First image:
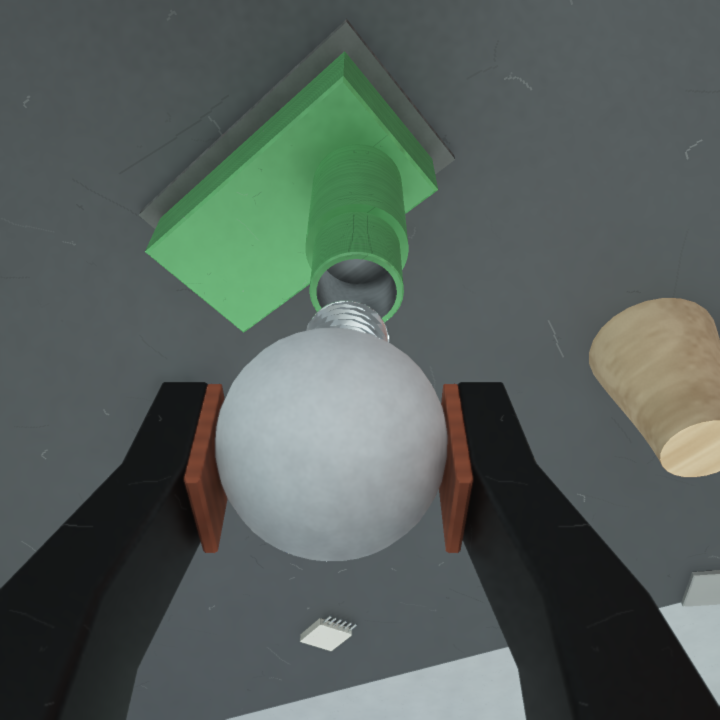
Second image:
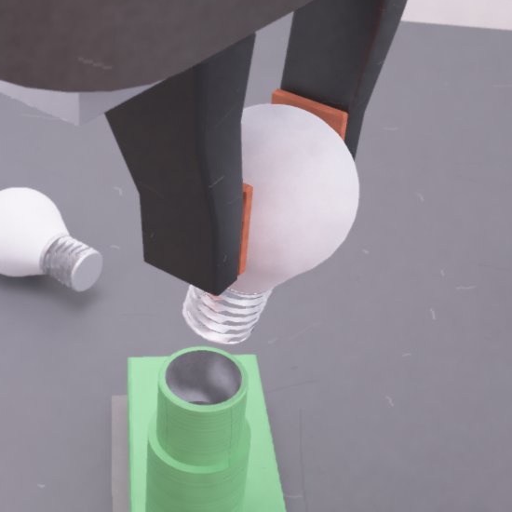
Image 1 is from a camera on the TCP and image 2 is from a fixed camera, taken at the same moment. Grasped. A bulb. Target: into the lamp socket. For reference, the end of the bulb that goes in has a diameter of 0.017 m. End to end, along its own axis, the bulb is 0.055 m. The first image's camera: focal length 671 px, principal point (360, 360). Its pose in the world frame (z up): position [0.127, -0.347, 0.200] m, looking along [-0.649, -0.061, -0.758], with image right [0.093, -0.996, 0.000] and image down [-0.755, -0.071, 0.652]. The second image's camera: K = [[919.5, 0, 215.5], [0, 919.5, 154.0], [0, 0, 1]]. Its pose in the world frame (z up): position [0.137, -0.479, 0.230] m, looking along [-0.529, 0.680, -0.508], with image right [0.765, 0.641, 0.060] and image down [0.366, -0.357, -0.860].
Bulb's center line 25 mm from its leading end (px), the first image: (338, 399)
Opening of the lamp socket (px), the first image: (356, 293)
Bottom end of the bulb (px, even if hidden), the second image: (217, 317)
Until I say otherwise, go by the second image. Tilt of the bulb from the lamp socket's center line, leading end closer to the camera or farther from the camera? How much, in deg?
5° farther
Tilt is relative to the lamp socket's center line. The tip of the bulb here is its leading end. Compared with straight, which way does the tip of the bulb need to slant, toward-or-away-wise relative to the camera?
Toward the camera
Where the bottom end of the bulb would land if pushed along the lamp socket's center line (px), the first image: (348, 287)
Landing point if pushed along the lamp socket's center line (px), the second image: (213, 375)
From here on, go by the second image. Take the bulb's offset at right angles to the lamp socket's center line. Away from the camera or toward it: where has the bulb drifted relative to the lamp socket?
Away from it
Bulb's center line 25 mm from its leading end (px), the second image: (251, 236)
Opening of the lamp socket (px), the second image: (203, 376)
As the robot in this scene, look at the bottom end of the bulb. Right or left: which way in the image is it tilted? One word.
left
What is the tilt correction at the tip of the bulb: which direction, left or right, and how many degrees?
Right, 13°
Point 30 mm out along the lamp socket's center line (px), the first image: (356, 385)
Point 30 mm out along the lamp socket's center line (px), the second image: (211, 274)
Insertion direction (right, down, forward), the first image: [0.00, -0.65, 0.76]
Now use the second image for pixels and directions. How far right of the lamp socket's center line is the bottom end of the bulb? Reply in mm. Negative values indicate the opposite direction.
2.2
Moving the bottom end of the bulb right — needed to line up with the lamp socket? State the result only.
No
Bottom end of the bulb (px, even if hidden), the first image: (347, 337)
